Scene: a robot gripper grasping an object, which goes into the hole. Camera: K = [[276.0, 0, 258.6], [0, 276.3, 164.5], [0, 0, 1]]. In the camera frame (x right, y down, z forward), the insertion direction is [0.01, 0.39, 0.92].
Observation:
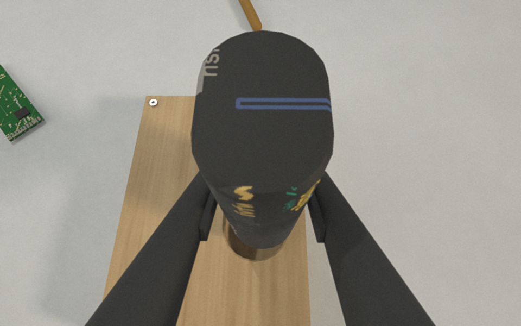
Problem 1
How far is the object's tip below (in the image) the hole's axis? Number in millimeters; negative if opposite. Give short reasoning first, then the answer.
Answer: Bottom at (262, 202), hole at (255, 212)
Gap along the axis ≈ 10.3 mm
Pushed straight in, it lands at (262, 208)
Its miss has a component of 4.6 px toward the top of the picture
Scale that way ≈ 2.07 px/mm
Offset = 4.6 / 2.07 = 2.2 mm
Answer: -2.2
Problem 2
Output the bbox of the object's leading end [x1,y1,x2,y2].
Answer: [234, 164, 291, 245]
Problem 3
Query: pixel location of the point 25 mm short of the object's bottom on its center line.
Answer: (262, 184)
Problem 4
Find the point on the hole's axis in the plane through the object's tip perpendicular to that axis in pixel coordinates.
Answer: (255, 207)
